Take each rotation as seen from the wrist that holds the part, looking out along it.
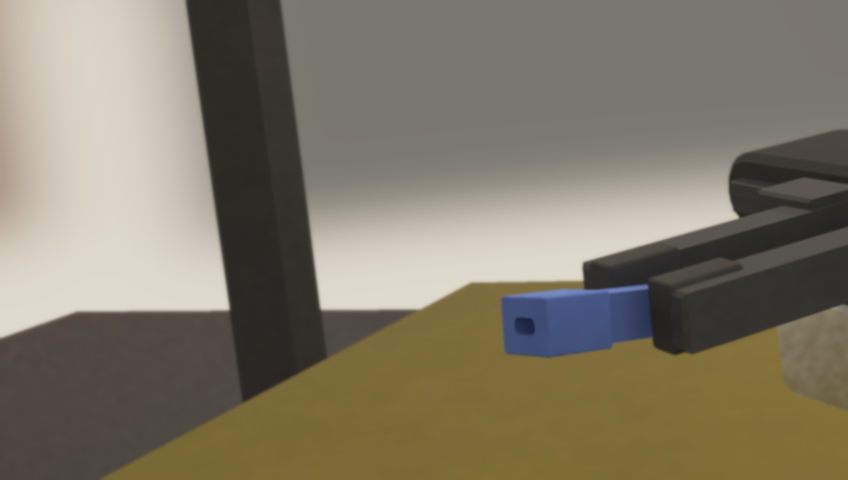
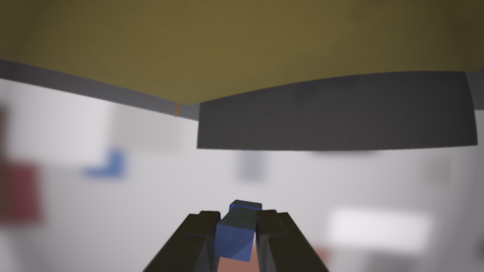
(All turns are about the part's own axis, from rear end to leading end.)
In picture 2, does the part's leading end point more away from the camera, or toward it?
Away

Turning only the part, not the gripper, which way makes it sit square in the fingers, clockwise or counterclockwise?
Counterclockwise

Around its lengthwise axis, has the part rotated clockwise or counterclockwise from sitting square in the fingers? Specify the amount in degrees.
Clockwise, 10°
